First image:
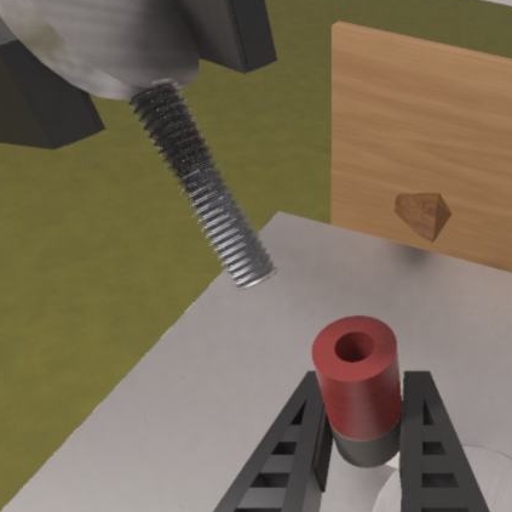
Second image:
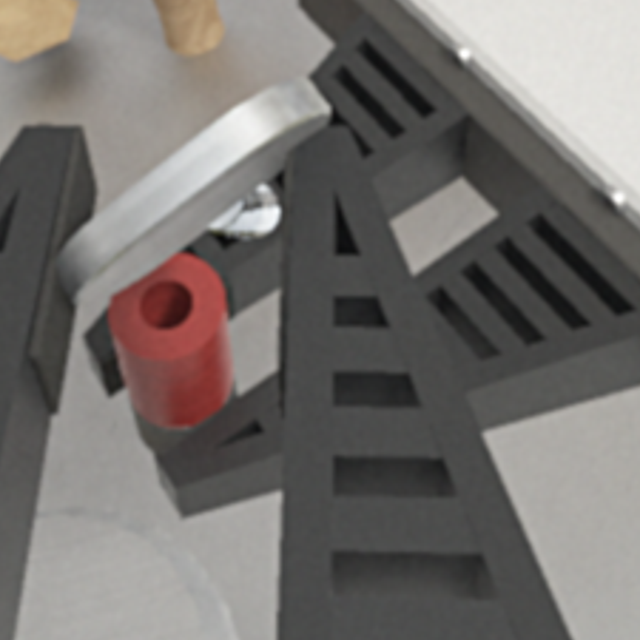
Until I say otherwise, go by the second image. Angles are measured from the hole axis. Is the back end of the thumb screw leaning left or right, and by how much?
Left, 10°
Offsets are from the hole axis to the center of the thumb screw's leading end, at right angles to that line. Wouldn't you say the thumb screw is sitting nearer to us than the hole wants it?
Yes
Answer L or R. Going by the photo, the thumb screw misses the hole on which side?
R
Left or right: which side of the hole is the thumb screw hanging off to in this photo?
right
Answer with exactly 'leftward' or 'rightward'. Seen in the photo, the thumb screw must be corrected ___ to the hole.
leftward
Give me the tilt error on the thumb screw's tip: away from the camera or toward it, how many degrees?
Away from the camera, 30°
